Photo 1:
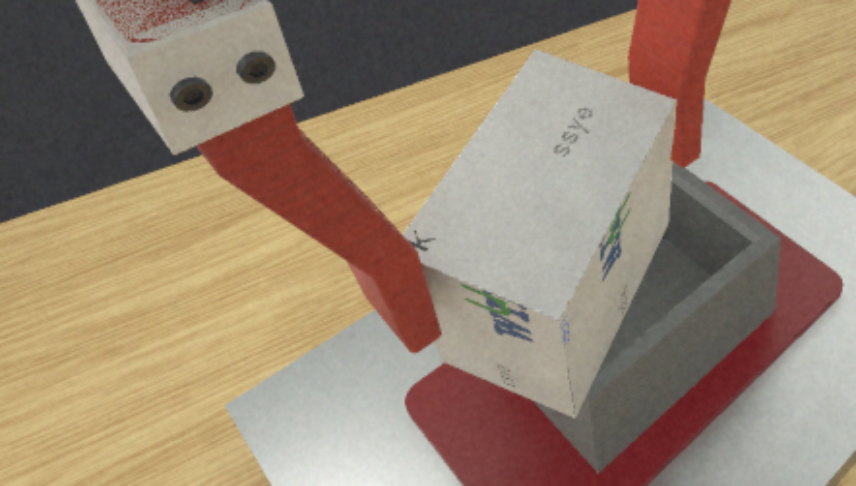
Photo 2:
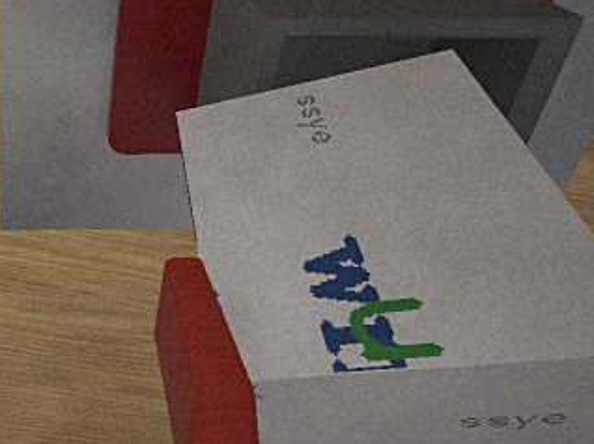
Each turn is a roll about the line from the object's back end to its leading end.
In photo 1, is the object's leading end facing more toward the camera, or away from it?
away
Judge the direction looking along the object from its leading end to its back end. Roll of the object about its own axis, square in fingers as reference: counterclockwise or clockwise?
clockwise
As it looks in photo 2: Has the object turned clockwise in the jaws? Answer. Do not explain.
no
